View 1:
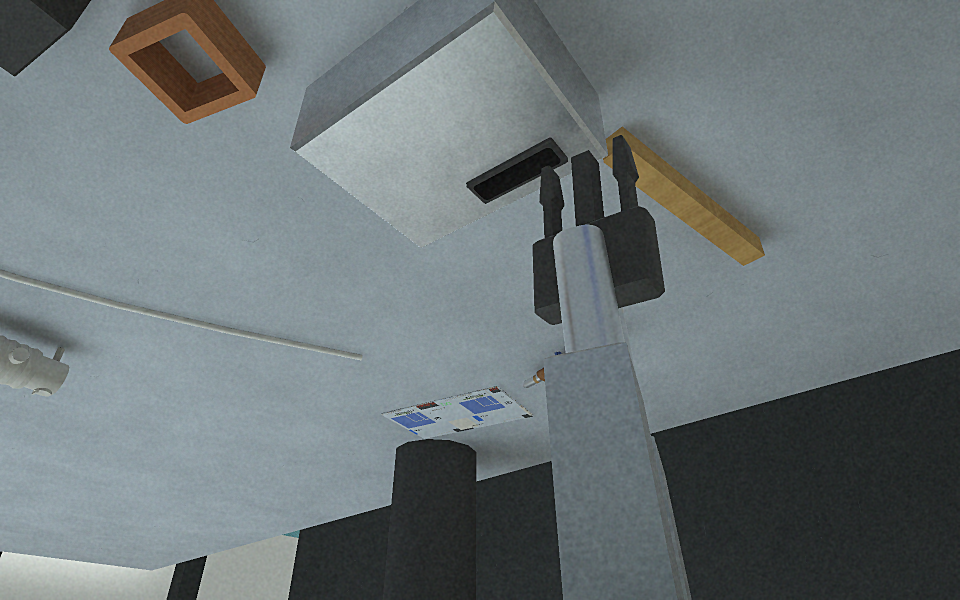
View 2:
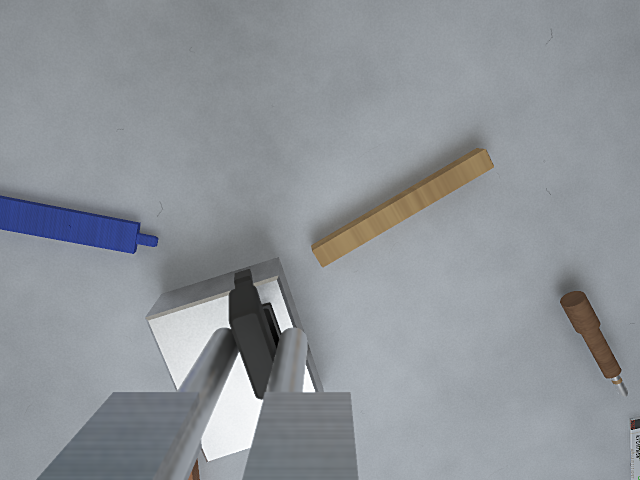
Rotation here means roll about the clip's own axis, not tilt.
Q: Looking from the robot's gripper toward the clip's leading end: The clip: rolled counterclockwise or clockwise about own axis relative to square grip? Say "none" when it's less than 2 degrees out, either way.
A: Counterclockwise
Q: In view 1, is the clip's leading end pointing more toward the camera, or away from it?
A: Away
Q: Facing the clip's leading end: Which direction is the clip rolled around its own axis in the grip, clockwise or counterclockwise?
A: Clockwise
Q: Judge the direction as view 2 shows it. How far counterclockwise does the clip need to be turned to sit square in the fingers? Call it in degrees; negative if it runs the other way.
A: -14
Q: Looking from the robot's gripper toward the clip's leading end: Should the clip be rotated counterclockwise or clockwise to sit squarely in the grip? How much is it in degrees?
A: Clockwise, 14 degrees
